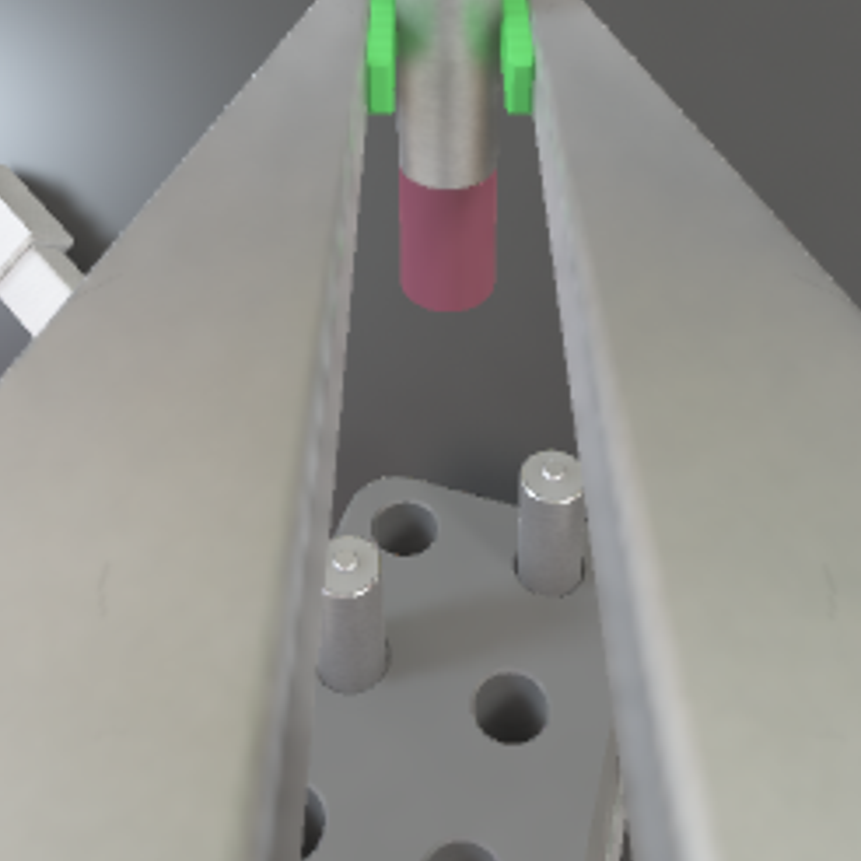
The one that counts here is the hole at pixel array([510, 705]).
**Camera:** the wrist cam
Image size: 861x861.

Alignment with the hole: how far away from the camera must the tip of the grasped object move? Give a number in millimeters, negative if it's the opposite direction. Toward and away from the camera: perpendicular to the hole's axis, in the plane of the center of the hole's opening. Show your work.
Leading end at [447, 283], hole at [510, 705]
Gap along the axis ≈ 83.2 mm
Pushed straight in, it lands at [450, 736]
Its miss has a component of 33.7 px nearer to the camera
Scale that way ≈ 6.69 px/mm
Offset = 33.7 / 6.69 = 5.0 mm
Final answer: 5.0
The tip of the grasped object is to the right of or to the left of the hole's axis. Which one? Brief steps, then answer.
Leading end at [447, 283], hole at [510, 705]
Gap along the axis ≈ 83.2 mm
Pushed straight in, it lands at [450, 736]
Its miss has a component of 59.7 px to the left
Scale that way ≈ 6.85 px/mm
Offset = 59.7 / 6.85 = 8.7 mm
Final answer: Left
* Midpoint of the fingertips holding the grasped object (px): [448, 6]
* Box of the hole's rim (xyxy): [474, 670, 547, 741]
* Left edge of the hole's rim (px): [473, 703]
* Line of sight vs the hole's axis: 33°
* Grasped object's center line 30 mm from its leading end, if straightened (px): [446, 49]
